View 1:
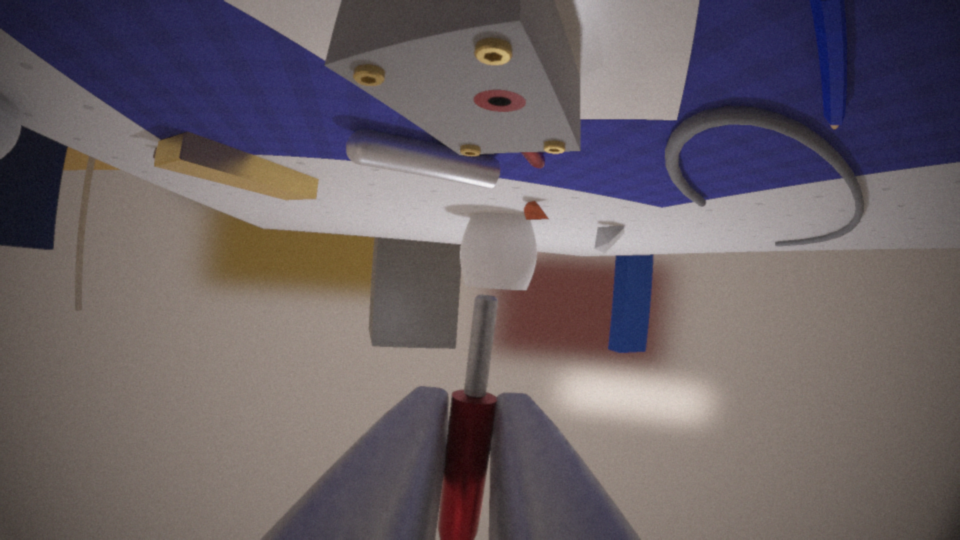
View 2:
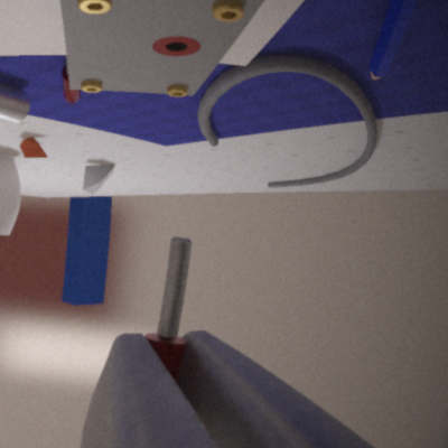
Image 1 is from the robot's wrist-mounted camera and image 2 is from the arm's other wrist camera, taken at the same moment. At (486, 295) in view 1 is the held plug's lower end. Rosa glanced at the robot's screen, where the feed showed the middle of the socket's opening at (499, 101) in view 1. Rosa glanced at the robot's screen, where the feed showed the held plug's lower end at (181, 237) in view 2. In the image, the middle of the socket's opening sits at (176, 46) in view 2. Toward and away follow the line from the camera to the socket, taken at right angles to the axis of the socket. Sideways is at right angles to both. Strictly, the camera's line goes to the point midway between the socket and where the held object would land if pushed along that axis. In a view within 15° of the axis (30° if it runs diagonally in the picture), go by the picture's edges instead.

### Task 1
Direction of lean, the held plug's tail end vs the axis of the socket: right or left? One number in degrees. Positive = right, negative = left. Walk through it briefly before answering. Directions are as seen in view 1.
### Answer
Tip at (486, 295)
30 mm back along its center line: (467, 456)
If it were straight, that would be at (474, 456)
The difference has a component of 7.7 px left
At about 5.45 px/mm, that's 7.7 / 5.45 = 1.4 mm
Its tail end leans asin(1.4 / 30) = 3° that way, so its tip points right
Answer: -3
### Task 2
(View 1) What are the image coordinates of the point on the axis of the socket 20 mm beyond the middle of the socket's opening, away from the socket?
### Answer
(492, 205)
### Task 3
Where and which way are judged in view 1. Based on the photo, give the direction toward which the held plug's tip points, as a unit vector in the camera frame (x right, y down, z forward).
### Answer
[0.12, -0.99, 0.01]
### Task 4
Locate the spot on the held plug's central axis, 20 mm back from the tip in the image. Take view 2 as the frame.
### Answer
(164, 348)
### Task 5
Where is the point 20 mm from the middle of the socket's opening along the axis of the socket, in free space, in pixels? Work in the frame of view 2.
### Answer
(181, 150)
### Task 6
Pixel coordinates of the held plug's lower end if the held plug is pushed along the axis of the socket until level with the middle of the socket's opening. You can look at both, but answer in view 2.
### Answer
(179, 45)
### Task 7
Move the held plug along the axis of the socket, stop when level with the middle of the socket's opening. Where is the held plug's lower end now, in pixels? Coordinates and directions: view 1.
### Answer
(500, 99)
